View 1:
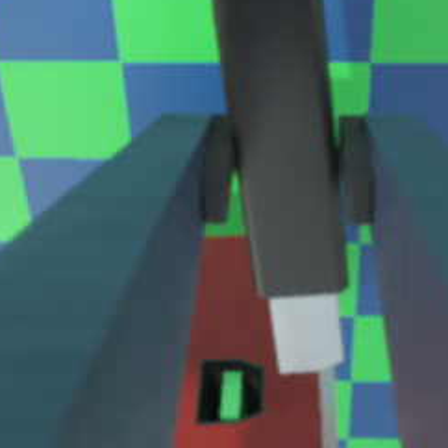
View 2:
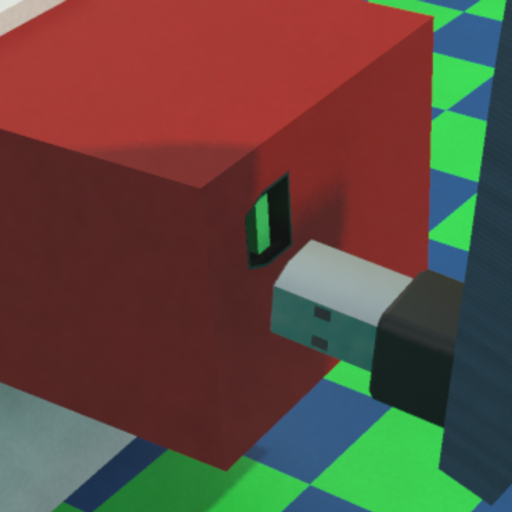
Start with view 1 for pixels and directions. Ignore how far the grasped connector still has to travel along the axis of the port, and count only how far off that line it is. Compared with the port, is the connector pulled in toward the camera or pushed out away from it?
Pulled in
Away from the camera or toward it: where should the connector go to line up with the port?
Away from it
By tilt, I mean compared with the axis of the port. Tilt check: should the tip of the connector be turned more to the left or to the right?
left
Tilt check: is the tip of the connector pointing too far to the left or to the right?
right
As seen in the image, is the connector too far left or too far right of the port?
Too far right
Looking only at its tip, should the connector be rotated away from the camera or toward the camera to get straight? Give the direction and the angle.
Away from the camera, 7°
